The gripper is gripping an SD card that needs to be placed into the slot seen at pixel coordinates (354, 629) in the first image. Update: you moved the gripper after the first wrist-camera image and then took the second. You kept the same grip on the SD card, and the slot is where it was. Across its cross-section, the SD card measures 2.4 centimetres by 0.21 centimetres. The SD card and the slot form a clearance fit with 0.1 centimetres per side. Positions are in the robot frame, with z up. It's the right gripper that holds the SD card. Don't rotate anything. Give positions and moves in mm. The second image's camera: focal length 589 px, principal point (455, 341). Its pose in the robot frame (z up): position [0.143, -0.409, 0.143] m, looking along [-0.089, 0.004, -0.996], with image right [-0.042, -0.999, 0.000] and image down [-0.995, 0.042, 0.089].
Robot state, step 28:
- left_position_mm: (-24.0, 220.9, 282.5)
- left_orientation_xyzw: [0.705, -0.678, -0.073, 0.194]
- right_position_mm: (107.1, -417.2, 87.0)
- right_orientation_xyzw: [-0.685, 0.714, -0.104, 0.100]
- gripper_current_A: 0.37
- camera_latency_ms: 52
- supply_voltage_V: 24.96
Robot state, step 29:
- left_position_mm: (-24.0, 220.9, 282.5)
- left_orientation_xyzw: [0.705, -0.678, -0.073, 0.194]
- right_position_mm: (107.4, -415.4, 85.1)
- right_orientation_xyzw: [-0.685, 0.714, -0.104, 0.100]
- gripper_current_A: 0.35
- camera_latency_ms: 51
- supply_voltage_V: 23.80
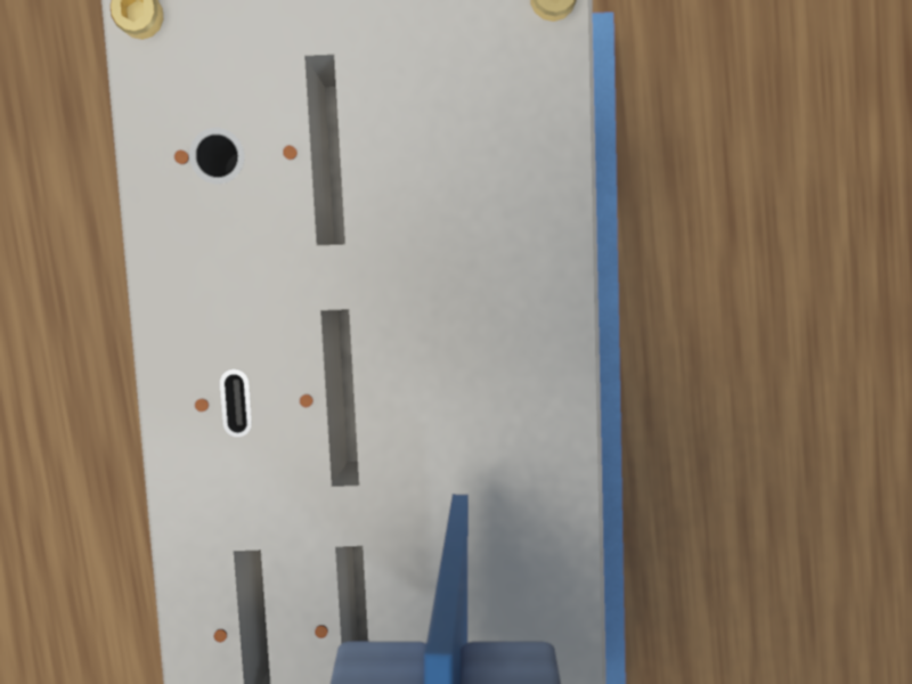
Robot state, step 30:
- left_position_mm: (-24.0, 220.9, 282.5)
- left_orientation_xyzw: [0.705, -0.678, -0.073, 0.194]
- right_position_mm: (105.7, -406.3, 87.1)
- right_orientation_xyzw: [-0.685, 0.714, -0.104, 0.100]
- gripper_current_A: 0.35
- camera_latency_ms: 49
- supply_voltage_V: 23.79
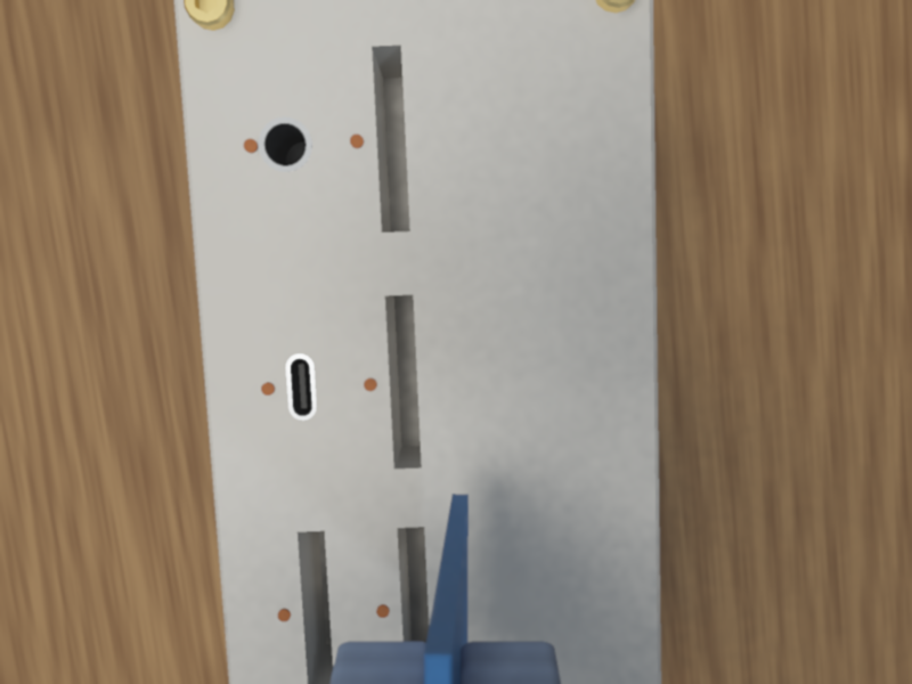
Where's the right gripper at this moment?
(105.7, -406.3, 87.1)
